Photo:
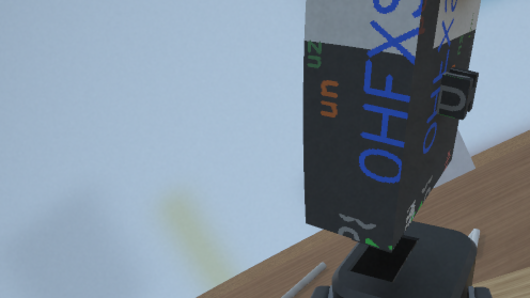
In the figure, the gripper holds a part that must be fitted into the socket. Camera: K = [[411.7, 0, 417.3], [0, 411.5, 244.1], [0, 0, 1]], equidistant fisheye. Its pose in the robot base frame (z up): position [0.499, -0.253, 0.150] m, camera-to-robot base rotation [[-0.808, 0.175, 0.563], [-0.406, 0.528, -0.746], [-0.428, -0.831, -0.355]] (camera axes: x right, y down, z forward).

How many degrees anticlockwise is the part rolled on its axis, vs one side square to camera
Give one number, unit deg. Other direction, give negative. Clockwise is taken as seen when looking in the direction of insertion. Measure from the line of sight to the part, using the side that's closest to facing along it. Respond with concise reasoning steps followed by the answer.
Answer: Across its tip, its midline runs from (367, 221) to (404, 233)
Square to the camera, that would run from (365, 225) to (405, 229)
So it's rolled about 19° clockwise
So: -19

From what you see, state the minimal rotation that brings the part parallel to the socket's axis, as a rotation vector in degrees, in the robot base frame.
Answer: [0, 6, 0]

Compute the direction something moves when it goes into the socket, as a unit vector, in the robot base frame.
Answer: [0.50, 0.00, -0.87]

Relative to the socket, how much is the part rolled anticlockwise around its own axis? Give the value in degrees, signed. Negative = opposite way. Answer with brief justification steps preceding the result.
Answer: Across its tip, its midline runs from (367, 221) to (404, 233)
Matched to the socket, that would run from (367, 221) to (404, 233)
So it's rolled about 0°
So: 0

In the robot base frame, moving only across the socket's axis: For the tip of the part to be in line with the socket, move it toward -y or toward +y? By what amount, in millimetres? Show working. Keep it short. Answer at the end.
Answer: Move to the right ≈ -0.2 mm, along [-0.76, -0.47, -0.44]
Move further from the camera ≈ 0.1 mm, along [0.41, -0.88, 0.24]
y: -0.2 × -0.47 + 0.1 × -0.88 = 0.0 mm
So: 0.0 mm

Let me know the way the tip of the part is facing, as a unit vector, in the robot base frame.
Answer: [0.59, 0.00, -0.81]

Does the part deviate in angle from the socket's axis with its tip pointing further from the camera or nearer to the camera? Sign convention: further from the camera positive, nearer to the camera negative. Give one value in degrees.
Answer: 3

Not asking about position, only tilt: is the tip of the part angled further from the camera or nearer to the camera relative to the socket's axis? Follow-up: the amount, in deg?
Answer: 3° further
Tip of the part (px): (385, 227)
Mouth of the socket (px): (385, 253)
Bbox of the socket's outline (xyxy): [349, 230, 416, 280]
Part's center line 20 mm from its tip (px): (393, 150)
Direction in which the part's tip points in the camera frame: [-0.13, 0.77, 0.62]
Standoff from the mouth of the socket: 7.7 mm
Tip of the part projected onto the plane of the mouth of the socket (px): (385, 253)
